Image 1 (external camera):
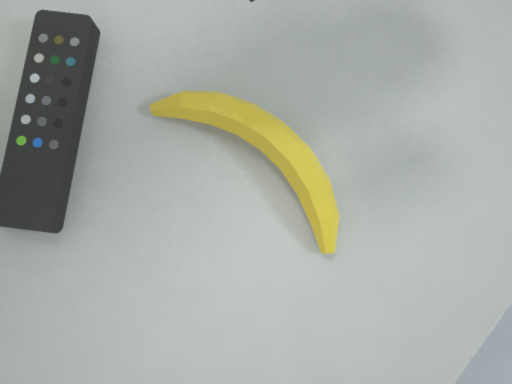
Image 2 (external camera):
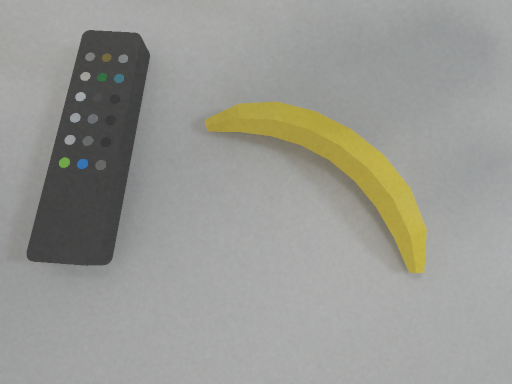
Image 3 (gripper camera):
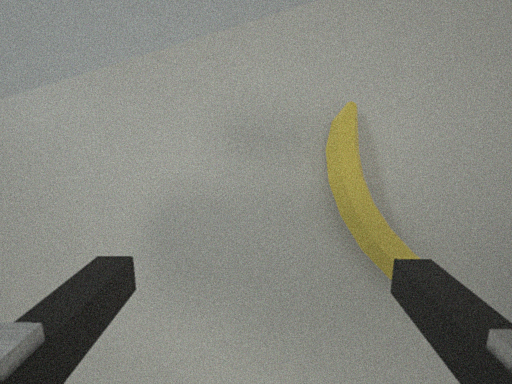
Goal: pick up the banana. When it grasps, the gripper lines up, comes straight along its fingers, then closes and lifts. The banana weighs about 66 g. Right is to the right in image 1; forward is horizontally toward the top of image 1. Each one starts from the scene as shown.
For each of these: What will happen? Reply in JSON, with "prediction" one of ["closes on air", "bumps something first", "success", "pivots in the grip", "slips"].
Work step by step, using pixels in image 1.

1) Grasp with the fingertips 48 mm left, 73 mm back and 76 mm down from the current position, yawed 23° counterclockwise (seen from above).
Open fingertips: (213, 174) and (300, 67)
Their height above the table: 33 mm
Way in: clear.
Between the pads: nothing. They close 7 mm short of it.
Answer: {"prediction": "closes on air"}

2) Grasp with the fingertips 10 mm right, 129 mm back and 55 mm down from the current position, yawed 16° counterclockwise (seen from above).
Open fingertips: (296, 252) and (403, 142)
Their height above the table: 54 mm
Way in: clear.
Between the pads: nothing. They close 46 mm short of it.
Answer: {"prediction": "closes on air"}

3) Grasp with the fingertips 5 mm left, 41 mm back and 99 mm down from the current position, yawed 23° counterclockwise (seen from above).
Open fingertips: (274, 138) and (352, 40)
Their height above the table: 11 mm
Way in: a finger hits the banana at (257, 122).
Answer: {"prediction": "bumps something first"}

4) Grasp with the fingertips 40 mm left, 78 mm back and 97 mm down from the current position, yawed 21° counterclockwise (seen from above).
Open fingertips: (225, 185) and (310, 86)
Their height above the table: 13 mm
Way in: clear.
The fingers overlap it by 17 mm from their tips.
Width at the pads: 27 mm
Once gripped, the pads press on it about 10° from head-on.
Weight: about 66 g
Center of mass: (263, 146)
The pads can hold that.
Answer: {"prediction": "success"}

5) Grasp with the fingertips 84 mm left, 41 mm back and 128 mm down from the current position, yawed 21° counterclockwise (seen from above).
Open fingertips: (173, 146) and (251, 59)
Their height above the table: -19 mm
Way in: a finger hits the table at (140, 138).
Answer: {"prediction": "bumps something first"}
